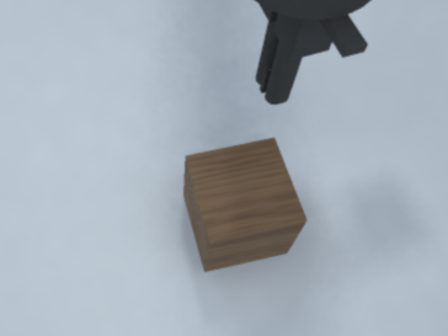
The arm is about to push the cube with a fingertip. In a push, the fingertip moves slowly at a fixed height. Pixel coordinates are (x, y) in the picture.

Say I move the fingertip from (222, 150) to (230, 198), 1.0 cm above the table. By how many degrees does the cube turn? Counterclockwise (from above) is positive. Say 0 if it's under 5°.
0
